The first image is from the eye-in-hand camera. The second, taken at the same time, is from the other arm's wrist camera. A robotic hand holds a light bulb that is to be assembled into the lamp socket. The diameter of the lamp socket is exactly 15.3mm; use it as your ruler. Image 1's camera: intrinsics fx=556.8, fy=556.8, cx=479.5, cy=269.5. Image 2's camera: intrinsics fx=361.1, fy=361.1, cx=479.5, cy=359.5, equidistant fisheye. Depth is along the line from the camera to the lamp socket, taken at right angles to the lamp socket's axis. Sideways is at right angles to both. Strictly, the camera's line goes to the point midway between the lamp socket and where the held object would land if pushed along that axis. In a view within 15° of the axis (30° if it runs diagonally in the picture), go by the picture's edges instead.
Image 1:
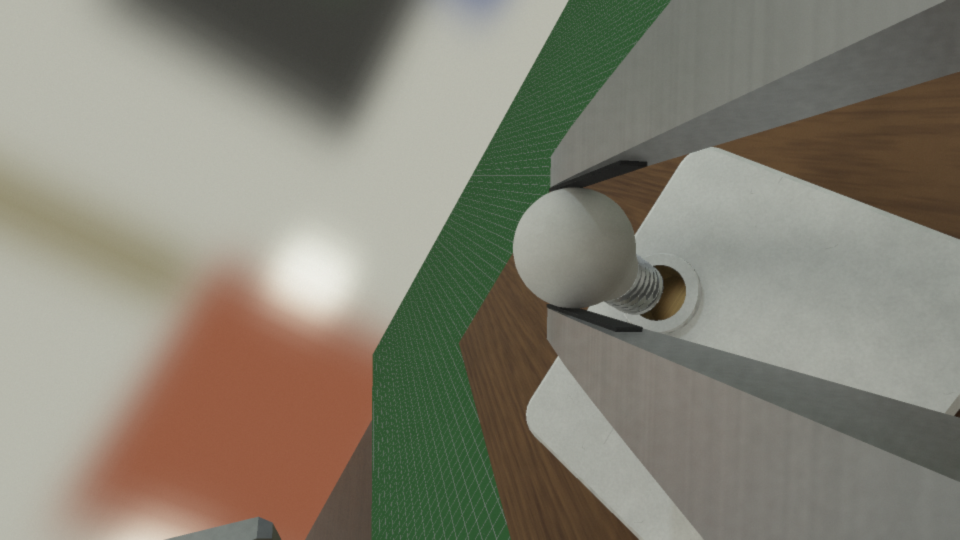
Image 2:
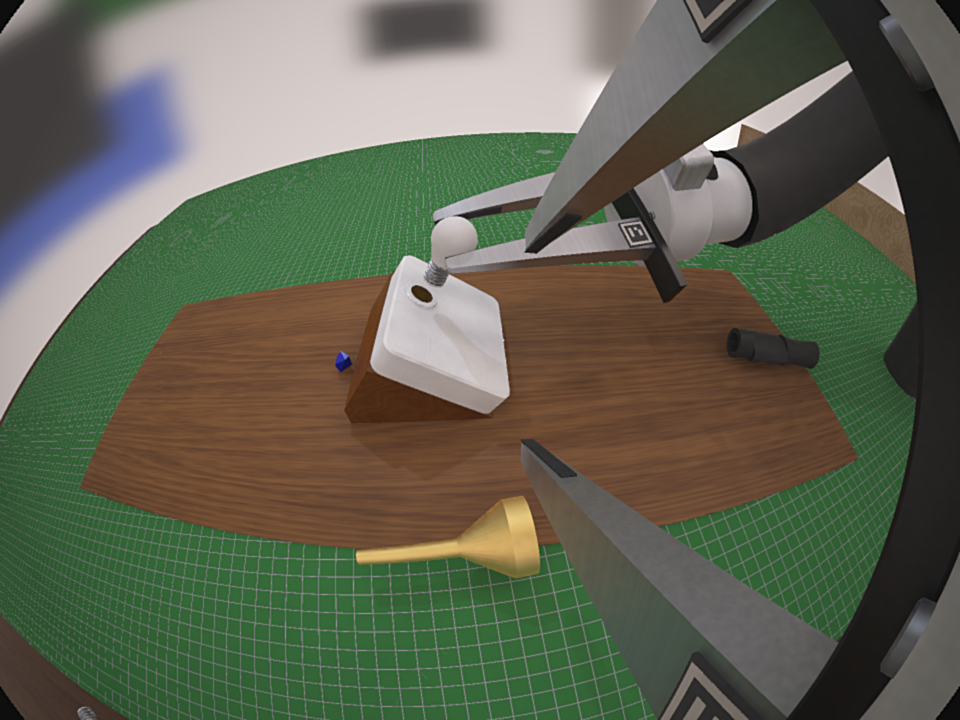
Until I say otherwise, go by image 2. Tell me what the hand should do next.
Tilt the light bulb's tail end 7.2° right, pivoting on its leading end. Shift the light bulb 1 mm left and 1 mm away from the camera. Then guide it straight in.
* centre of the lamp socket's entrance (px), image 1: [657, 292]
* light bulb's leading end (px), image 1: [638, 289]
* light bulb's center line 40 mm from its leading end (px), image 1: [546, 230]
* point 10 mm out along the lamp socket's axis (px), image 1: [642, 284]
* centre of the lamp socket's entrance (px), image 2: [421, 293]
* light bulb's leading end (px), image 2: [433, 280]
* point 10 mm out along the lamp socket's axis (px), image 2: [429, 282]
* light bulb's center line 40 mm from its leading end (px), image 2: [462, 224]
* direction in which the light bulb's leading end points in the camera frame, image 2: [-0.45, 0.66, 0.60]
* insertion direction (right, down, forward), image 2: [-0.56, 0.59, 0.58]
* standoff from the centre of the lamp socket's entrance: 13 mm
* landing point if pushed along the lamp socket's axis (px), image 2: [423, 295]
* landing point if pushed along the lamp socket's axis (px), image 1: [656, 299]
